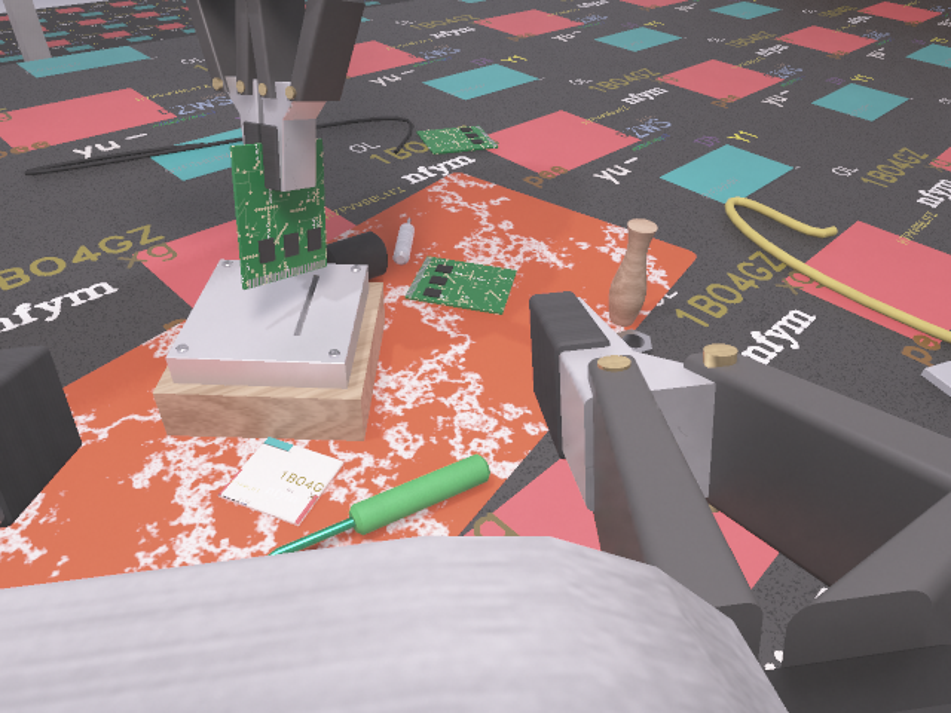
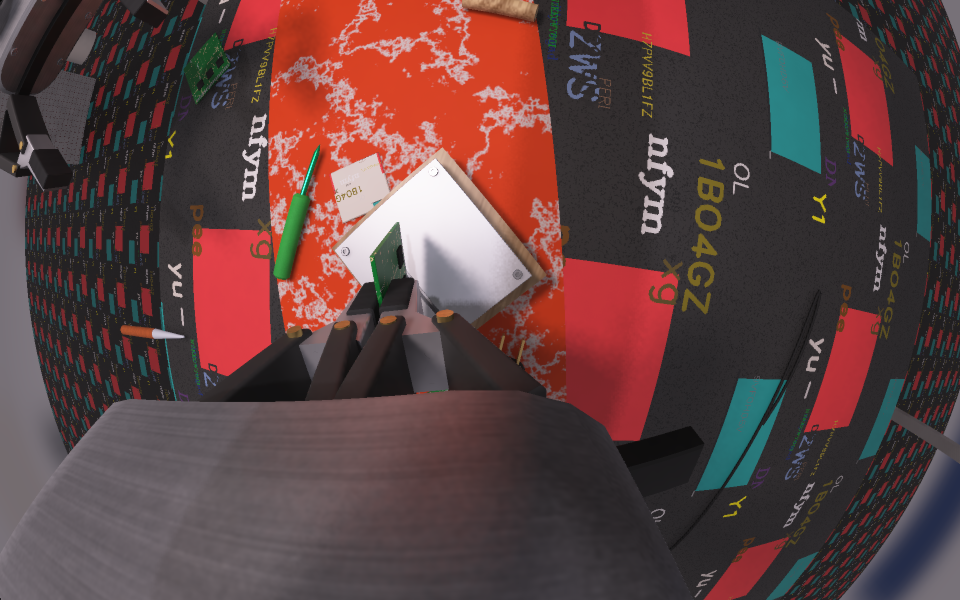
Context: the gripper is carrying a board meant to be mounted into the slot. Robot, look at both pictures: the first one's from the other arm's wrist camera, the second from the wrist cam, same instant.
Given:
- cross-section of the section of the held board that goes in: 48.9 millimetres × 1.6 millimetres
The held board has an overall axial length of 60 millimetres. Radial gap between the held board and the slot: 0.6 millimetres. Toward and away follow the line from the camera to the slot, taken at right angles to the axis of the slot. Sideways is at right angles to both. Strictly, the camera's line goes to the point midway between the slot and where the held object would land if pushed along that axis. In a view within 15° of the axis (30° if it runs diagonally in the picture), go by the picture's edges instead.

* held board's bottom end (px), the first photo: (287, 277)
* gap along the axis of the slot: 18.1 mm
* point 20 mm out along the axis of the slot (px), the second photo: (401, 288)
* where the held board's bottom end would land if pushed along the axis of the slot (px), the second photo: (414, 267)
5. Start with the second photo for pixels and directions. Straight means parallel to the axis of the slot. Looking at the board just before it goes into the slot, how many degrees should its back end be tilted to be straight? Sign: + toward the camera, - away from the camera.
-4°
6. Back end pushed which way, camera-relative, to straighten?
Away from the camera.
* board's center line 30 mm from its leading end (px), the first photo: (283, 212)
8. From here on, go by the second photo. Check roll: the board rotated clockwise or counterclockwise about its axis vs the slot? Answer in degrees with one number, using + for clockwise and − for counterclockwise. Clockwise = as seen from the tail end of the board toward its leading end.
34
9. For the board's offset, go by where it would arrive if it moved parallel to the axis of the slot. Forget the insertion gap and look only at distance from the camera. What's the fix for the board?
Move it away from the camera.
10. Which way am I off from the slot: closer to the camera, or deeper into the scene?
Closer to the camera.
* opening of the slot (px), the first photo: (307, 303)
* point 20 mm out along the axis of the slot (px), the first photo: (302, 268)
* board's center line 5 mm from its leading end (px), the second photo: (403, 274)
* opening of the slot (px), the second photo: (412, 282)
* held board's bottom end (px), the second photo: (405, 271)
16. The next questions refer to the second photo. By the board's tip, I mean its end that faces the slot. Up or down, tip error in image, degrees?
Up 15°
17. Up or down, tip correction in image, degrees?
Down 15°
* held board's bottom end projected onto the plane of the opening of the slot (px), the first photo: (292, 309)
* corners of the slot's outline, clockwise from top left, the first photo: (313, 275), (319, 275), (299, 335), (293, 335)
